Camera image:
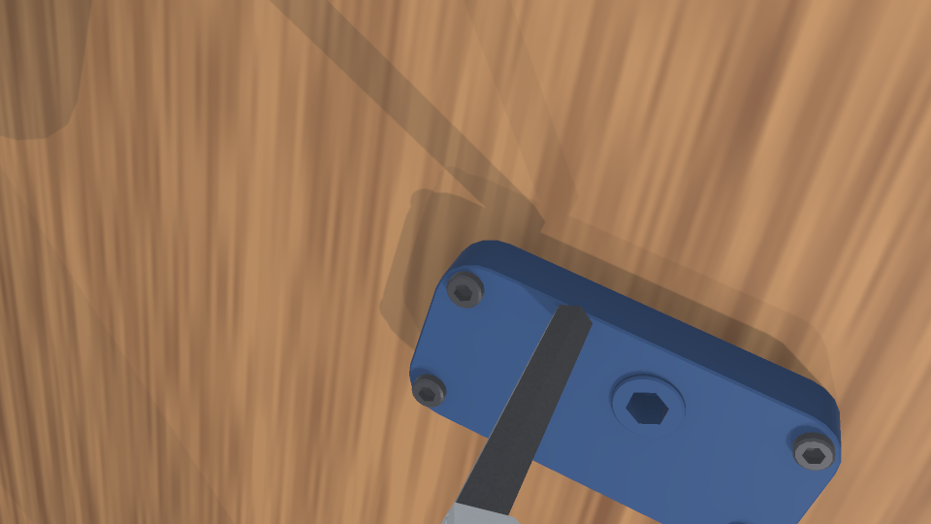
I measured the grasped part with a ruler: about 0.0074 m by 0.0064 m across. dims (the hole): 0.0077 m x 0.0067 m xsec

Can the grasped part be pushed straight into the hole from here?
Not yet. Roll the grasped part 6° counterclockwise, as seen from its rear end. Move the grasped part 0.0172 m right and 0.0129 m away from the camera. Then guide it straight in.
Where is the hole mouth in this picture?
[647, 408]
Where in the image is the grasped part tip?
[571, 320]
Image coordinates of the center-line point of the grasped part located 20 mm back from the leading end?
[540, 384]
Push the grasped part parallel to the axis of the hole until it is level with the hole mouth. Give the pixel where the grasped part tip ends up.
[574, 316]
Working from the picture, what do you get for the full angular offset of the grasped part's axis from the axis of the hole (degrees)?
0
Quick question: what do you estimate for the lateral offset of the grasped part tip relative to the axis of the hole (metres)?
0.0215
